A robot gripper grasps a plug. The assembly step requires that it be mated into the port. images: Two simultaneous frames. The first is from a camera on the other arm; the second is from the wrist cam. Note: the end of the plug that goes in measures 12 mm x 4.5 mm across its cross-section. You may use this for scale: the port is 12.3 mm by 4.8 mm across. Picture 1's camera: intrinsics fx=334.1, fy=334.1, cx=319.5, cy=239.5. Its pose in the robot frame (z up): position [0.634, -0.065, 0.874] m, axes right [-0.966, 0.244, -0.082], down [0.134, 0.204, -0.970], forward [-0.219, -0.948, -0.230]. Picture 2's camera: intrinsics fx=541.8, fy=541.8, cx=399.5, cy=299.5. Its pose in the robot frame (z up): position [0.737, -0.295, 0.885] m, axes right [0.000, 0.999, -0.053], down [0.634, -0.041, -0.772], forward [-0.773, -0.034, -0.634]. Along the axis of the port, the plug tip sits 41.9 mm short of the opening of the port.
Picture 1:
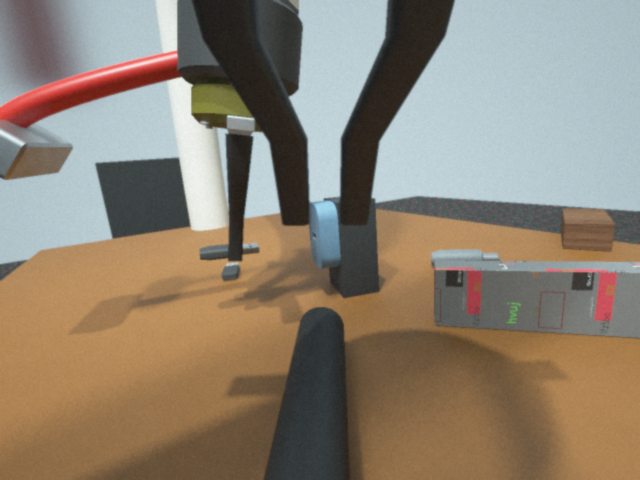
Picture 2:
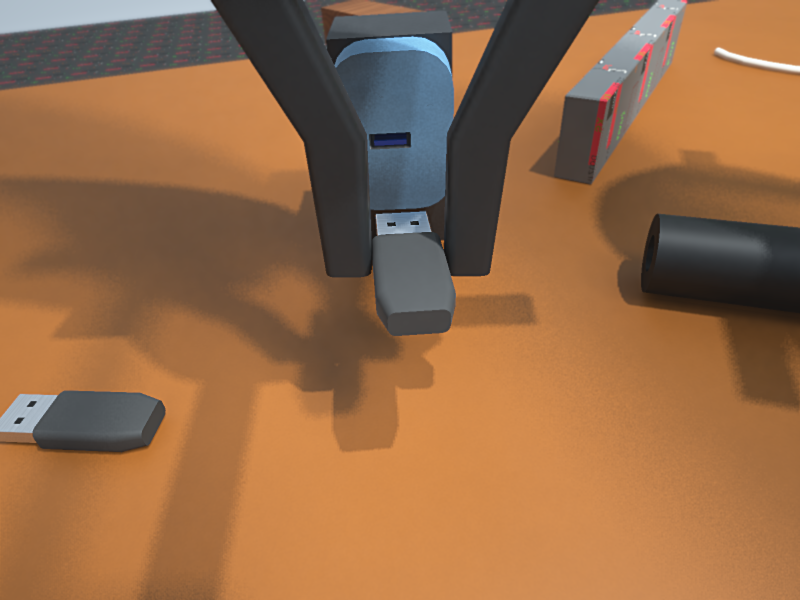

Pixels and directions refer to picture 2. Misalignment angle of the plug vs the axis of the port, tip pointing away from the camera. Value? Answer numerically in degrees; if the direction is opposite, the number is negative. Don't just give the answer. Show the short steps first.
Tip at (401, 220)
30 mm back along its center line: (414, 293)
If it were straight, that would be at (401, 301)
The difference has a component of 7.1 px nearer to the camera
At about 4.0 px/mm, that's 7.1 / 4.0 = 1.8 mm
Its back end leans asin(1.8 / 30) = 3° that way, so its tip points further from the camera
Answer: +3
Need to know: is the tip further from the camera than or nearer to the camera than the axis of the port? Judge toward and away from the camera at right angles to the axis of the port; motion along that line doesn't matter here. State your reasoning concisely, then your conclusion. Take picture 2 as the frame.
Picture 2: tip at (401, 220), port at (390, 140)
Picture 1: tip at (258, 247), port at (314, 236)
Let g be the gap along the axis, d the offset away from picture 2's camera, and s the offset to the right in picture 2
s ≈ 3.2 mm
In picture 2 it looks 18.1 mm out along the axis: 0.39 g + 0.92 d - 0.02 s = 18.1
In picture 1 it looks 40.5 mm out along the axis: 0.98 g + 0.06 d - 0.2 s = 40.5
Solving: g = 41.9 mm, d = 2.0 mm
Answer: further
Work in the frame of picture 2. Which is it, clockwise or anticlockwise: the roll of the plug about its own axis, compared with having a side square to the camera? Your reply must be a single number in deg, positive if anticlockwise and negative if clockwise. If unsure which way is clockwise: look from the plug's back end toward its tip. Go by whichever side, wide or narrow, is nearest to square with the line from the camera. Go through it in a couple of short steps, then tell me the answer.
Across its tip, its midline runs from (375, 222) to (426, 219)
Square to the camera, that would run from (376, 225) to (425, 216)
So it's rolled about 8° clockwise
Answer: -8
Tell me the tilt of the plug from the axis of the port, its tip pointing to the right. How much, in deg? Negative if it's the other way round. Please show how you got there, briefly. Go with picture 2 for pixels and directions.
Tip at (401, 220)
30 mm back along its center line: (414, 293)
If it were straight, that would be at (401, 301)
The difference has a component of 12.7 px to the right
At about 5.15 px/mm, that's 12.7 / 5.15 = 2.5 mm
Its back end leans asin(2.5 / 30) = 5° that way, so its tip points to the left
Answer: -5
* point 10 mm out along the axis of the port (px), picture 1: (301, 238)
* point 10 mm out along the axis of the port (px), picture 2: (389, 155)
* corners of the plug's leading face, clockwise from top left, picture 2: (375, 213), (426, 210), (426, 227), (376, 230)
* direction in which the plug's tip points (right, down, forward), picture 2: [-0.08, -0.59, 0.81]
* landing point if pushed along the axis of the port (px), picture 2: (400, 147)
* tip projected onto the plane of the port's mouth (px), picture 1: (315, 239)
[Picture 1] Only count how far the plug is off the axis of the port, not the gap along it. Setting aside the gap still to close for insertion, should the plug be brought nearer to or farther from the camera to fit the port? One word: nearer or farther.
farther
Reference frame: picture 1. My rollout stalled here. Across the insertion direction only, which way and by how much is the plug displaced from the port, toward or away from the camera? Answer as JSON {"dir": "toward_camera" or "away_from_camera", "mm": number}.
{"dir": "toward_camera", "mm": 2.5}
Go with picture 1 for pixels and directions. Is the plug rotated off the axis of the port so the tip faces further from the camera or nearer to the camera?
further
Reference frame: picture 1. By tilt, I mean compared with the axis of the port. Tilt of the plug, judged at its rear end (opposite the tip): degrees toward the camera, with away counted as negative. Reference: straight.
6°
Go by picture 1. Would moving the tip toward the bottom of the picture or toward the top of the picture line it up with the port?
up
